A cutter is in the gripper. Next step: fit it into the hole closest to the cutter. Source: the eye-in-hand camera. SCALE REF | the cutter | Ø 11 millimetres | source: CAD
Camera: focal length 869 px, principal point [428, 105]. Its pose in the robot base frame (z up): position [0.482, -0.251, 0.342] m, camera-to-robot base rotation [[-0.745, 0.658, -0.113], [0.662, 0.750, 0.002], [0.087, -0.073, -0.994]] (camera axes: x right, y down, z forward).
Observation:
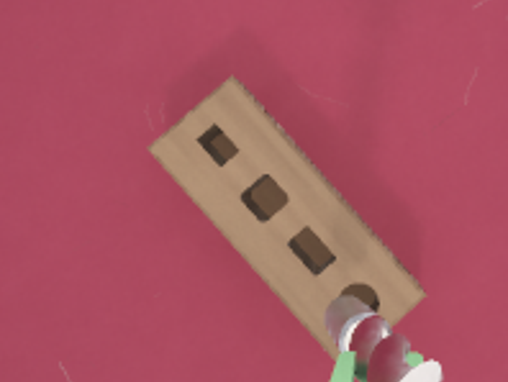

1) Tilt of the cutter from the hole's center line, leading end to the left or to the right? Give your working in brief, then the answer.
Leading end at [345, 317]
50 mm back along its center line: [371, 346]
If it were straight, that would be at [343, 361]
The difference has a component of 27.2 px to the right
At about 5.21 px/mm, that's 27.2 / 5.21 = 5.2 mm
Its rear end leans asin(5.2 / 50) = 6° that way, so its leading end points to the left
So: Left
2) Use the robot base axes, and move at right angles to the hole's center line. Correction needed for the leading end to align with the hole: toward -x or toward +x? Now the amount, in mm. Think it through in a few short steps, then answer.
Move to the right ≈ 3.2 mm, along [-0.75, 0.66, 0.00]
Move toward the bottom of the picture ≈ -0.2 mm, along [0.66, 0.75, 0.00]
x: 3.2 × -0.75 + -0.2 × 0.66 = -2.5 mm
So: 2.5 mm -x
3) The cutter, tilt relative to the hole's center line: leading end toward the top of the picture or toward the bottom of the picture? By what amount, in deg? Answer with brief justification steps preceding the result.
Leading end at [345, 317]
50 mm back along its center line: [371, 346]
If it were straight, that would be at [343, 361]
The difference has a component of 14.7 px toward the top of the picture
At about 5.29 px/mm, that's 14.7 / 5.29 = 2.8 mm
Its rear end leans asin(2.8 / 50) = 3° that way, so its leading end points toward the bottom of the picture
So: 3° down
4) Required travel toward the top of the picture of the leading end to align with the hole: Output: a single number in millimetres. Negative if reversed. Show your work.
Leading end at [345, 317], hole at [358, 304]
Gap along the axis ≈ 20.4 mm
Pushed straight in, it lands at [346, 304]
Its miss has a component of 0.7 px toward the bottom of the picture
Scale that way ≈ 3.72 px/mm
Offset = 0.7 / 3.72 = 0.2 mm
So: 0.2
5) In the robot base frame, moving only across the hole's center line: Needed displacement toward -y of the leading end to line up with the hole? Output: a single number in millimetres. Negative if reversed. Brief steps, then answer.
Move to the right ≈ 3.2 mm, along [-0.75, 0.66, 0.00]
Move toward the bottom of the picture ≈ -0.2 mm, along [0.66, 0.75, 0.00]
y: 3.2 × 0.66 + -0.2 × 0.75 = 2.0 mm
So: -2.0
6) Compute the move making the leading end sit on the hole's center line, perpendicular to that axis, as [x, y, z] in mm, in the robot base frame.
[-2.5, 2.0, 0.0]
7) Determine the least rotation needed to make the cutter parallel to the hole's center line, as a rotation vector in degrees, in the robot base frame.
[2, 7, 0]
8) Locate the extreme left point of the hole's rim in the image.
[337, 304]
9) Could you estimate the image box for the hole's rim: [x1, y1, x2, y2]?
[337, 283, 379, 325]
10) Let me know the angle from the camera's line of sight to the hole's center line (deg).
9
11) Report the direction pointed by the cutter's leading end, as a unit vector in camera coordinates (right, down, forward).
[-0.19, 0.13, 0.97]
